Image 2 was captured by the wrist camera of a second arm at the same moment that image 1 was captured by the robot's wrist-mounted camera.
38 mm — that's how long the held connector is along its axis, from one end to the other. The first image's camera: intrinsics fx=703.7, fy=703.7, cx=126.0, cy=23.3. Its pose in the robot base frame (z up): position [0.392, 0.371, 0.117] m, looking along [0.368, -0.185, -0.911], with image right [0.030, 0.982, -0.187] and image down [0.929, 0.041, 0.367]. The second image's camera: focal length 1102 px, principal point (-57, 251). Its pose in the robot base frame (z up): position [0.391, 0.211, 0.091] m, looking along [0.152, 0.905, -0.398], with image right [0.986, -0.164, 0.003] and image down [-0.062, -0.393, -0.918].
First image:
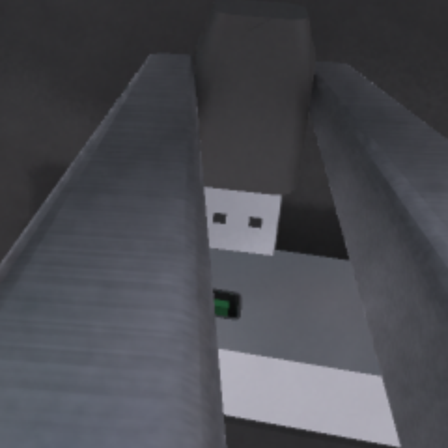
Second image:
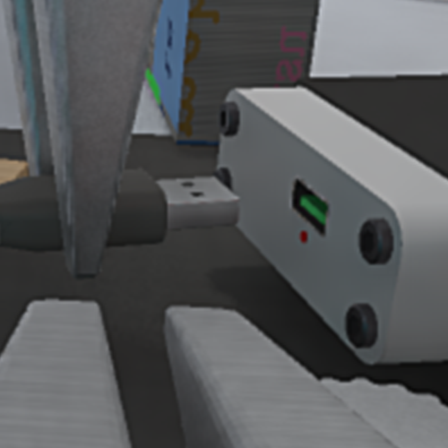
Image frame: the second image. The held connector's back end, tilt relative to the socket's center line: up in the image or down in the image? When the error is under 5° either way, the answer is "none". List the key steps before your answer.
Tip at (226, 200)
30 mm back along its center line: (43, 212)
If it were straight, that would be at (44, 206)
The difference has a component of 5.8 px down in the image
At about 6.27 px/mm, that's 5.8 / 6.27 = 0.9 mm
Its back end leans asin(0.9 / 30) = 2° that way, so its tip points up in the image
Answer: none
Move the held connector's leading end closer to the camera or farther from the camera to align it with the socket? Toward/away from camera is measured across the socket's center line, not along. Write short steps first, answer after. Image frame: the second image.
The second image: tip at (226, 200), socket at (309, 205)
The first image: tip at (233, 242), socket at (198, 300)
Let g be the gap along the axis, d the offset away from the second image's camera, and s the offset downward in the second image
s ≈ -1.3 mm
In the second image it looks 12.7 mm out along the axis: 0.91 g + 0.41 d = 12.7
In the first image it looks 4.6 mm across the axis (right is positive): 0.94 d - 0.34 s = 4.6
Solving: g = 12.0 mm, d = 4.4 mm
Answer: Closer
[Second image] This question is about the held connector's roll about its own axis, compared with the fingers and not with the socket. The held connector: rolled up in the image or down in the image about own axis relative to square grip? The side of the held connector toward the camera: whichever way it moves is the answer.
Down
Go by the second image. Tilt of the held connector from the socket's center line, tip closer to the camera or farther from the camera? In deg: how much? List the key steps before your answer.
If it were straight, the held connector would be seen about 70° from end-on
It's seen about 71° from end-on
Its back end leans 71 - 70 = 1° farther from the camera, so its tip points closer to the camera
Answer: Closer, 1°
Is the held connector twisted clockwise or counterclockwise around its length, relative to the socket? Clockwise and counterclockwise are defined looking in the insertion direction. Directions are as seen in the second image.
Counterclockwise
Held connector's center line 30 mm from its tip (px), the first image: (254, 64)
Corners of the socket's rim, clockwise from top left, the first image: (162, 282), (239, 294), (237, 318), (157, 305)
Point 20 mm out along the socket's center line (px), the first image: (207, 196)
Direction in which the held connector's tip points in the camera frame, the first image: [-0.04, 0.94, 0.35]
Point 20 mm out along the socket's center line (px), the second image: (187, 210)
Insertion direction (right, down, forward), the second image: [0.99, -0.04, 0.10]
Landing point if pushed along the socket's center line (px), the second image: (297, 197)
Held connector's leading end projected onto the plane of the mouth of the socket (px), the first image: (227, 302)
